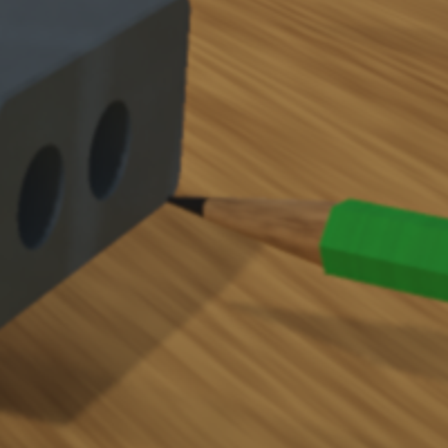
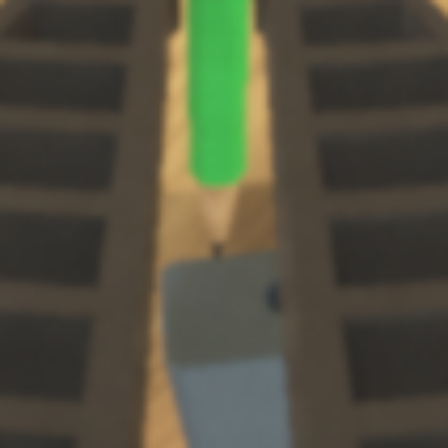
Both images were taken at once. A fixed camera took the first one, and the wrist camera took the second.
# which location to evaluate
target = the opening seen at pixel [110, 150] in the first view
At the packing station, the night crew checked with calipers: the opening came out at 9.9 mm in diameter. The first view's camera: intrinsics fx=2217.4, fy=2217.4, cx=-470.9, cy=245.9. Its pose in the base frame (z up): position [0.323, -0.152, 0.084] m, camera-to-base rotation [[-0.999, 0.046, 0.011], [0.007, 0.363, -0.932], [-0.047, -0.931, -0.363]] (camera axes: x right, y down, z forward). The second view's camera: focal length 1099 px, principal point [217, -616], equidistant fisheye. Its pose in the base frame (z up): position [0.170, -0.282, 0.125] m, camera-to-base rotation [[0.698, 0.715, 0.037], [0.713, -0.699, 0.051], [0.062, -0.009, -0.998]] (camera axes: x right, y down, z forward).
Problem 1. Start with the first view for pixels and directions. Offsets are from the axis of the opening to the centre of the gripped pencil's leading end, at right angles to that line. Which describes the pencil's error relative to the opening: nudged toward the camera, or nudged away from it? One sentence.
It's nudged away from the camera.

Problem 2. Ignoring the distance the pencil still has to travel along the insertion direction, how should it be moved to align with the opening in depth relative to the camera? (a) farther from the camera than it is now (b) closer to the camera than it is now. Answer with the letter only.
b

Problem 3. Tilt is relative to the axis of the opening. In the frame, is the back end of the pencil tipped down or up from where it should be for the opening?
down

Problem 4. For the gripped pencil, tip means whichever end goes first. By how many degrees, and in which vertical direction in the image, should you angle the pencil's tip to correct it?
2° down

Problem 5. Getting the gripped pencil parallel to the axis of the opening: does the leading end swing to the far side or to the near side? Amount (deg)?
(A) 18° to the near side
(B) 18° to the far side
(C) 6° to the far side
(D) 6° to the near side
D

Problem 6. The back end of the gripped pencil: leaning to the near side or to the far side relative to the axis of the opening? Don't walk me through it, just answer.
Near side

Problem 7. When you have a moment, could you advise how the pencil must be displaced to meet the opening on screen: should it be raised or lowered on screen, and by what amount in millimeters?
Raised, 3.7 mm

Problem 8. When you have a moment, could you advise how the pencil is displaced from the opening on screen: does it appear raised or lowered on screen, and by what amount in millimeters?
Lowered, 3.7 mm

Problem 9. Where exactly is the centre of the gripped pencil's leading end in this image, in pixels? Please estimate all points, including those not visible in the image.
[168, 199]

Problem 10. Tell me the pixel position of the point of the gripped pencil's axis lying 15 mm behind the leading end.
[311, 230]

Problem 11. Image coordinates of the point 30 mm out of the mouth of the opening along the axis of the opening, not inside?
[431, 205]

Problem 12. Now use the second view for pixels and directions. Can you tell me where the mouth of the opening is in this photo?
[300, 293]

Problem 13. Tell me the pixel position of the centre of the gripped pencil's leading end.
[217, 257]

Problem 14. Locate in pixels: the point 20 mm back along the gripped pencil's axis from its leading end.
[217, 158]

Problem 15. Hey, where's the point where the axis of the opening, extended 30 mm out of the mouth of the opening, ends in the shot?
[281, 140]

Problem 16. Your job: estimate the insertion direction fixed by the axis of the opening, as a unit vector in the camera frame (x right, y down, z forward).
[0.11, 0.99, 0.00]

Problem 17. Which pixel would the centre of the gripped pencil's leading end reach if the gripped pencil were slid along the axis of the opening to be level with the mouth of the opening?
[219, 266]

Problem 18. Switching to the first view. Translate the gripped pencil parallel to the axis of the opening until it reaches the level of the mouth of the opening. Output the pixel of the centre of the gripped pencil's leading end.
[149, 196]

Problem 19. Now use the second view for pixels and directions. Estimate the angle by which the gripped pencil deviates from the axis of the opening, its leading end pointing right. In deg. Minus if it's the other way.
-7
